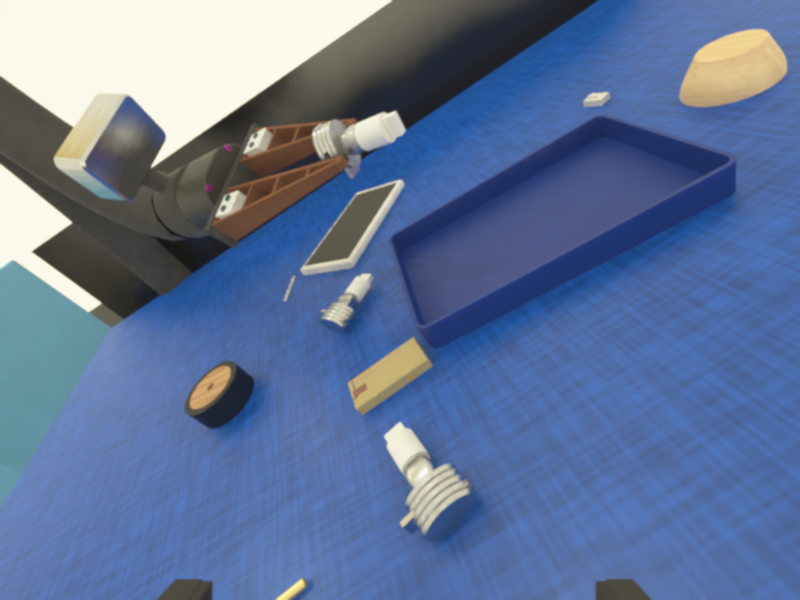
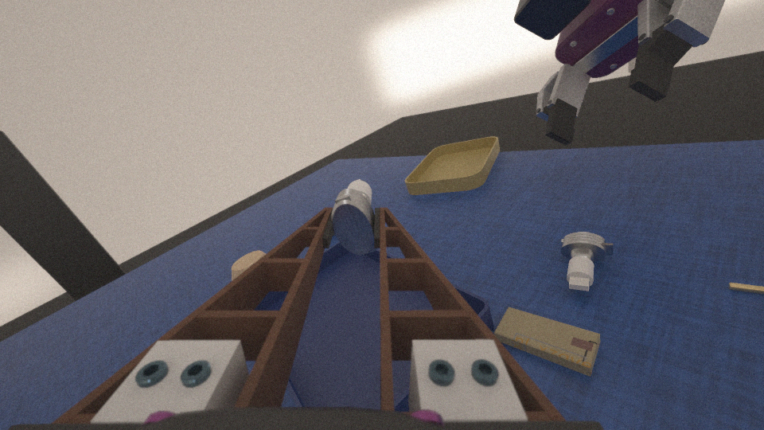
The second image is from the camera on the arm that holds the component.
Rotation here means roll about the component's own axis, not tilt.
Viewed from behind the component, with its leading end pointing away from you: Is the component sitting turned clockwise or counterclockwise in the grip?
Counterclockwise

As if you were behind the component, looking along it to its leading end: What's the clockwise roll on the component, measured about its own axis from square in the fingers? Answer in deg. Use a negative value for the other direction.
-19

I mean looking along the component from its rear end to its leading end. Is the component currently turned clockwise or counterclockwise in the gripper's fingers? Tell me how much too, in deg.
Counterclockwise, 19°
